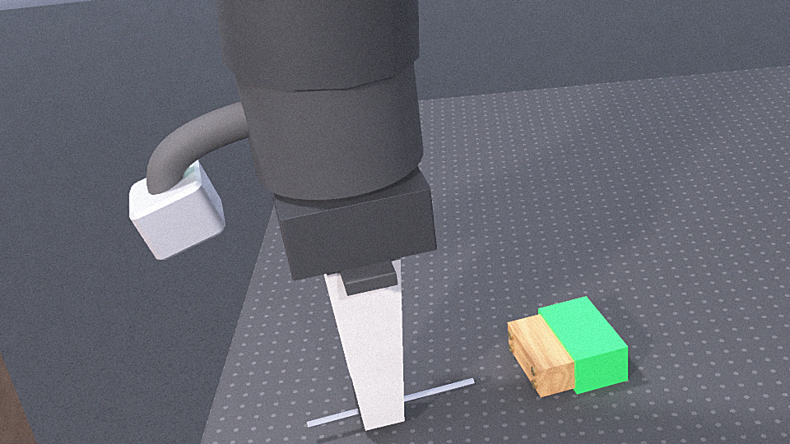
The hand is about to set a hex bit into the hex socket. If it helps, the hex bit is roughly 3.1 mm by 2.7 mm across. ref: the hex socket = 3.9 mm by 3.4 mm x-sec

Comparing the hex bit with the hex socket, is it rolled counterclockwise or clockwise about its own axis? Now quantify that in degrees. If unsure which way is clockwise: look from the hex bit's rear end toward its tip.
Can't tell exactly from this view: somewhere between 49 degrees clockwise and 21 degrees counterclockwise. I'd look again from closer, or from another side.
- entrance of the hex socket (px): (528, 366)
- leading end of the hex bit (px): (473, 381)
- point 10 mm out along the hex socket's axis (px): (508, 371)
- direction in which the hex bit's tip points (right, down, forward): [0.96, -0.22, 0.17]
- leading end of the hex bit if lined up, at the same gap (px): (473, 380)
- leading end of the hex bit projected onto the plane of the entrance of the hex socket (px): (527, 366)
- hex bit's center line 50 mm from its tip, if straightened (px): (372, 407)
